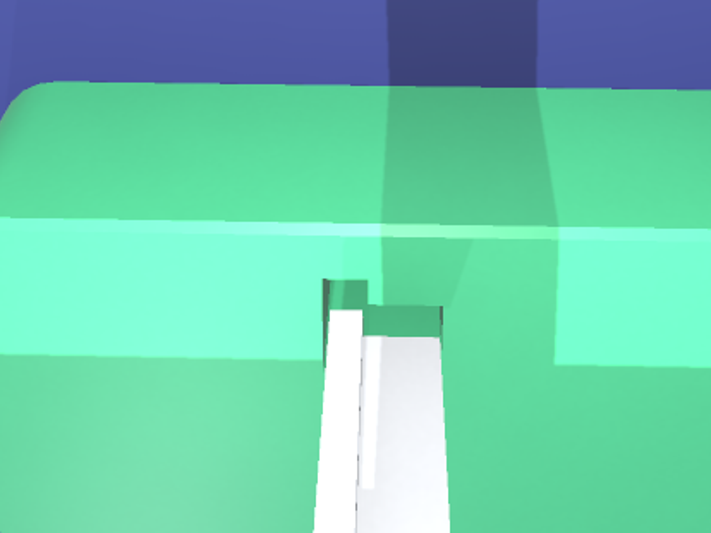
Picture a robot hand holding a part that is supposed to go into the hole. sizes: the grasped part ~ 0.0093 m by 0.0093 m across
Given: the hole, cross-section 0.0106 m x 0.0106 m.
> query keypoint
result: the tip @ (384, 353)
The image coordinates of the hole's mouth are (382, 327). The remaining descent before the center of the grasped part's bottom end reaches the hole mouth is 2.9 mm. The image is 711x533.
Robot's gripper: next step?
It's lined up and straight, so slide it straight in.
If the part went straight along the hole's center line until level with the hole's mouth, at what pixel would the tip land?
(385, 327)
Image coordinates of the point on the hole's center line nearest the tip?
(382, 353)
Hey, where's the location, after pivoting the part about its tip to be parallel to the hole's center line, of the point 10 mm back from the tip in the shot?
(384, 455)
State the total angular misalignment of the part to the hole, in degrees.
0
